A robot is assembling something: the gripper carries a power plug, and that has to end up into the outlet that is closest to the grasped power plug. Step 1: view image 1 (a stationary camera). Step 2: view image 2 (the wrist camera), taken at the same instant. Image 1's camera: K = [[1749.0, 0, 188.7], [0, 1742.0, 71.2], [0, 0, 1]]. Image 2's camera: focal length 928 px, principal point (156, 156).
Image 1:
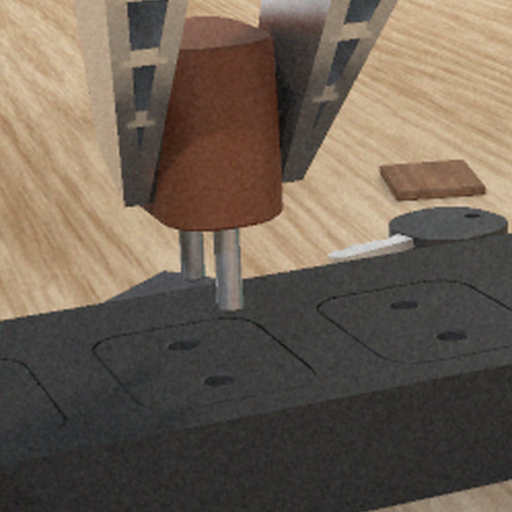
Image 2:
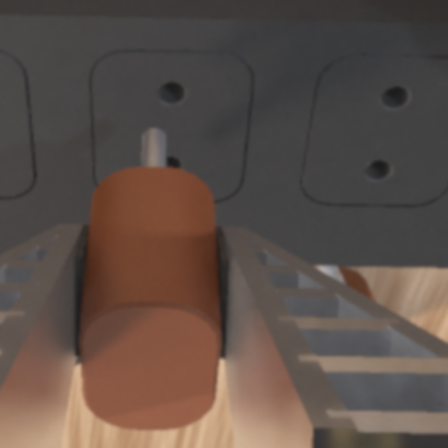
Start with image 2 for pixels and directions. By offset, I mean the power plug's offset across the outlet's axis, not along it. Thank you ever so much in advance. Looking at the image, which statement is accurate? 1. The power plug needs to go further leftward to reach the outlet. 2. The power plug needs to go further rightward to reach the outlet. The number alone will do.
2
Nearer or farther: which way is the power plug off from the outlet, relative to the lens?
Farther
